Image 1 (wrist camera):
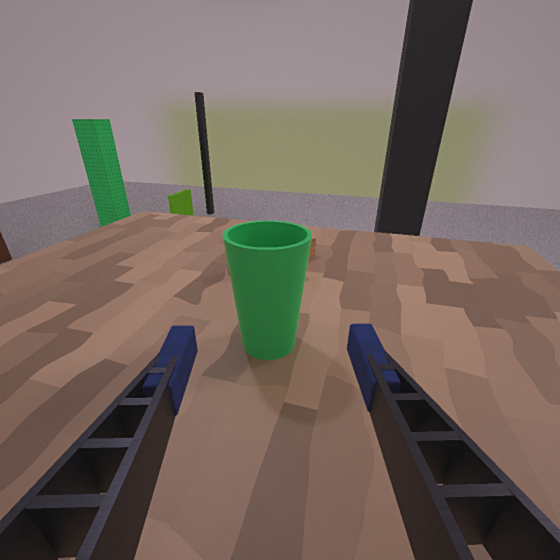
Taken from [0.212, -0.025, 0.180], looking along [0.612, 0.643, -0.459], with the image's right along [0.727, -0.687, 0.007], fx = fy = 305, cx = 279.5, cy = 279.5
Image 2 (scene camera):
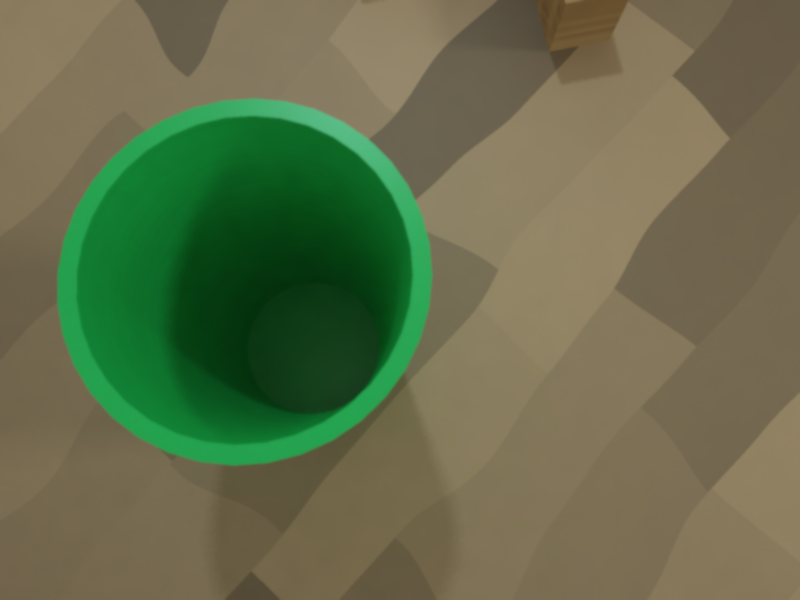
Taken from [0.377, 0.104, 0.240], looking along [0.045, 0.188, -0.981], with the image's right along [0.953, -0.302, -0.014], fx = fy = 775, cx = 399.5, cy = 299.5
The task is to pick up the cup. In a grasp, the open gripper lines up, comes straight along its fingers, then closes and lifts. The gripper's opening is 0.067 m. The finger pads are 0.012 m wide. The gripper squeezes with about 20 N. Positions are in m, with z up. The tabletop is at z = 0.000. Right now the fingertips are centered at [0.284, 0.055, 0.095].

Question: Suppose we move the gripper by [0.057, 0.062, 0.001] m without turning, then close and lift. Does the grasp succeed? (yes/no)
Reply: no
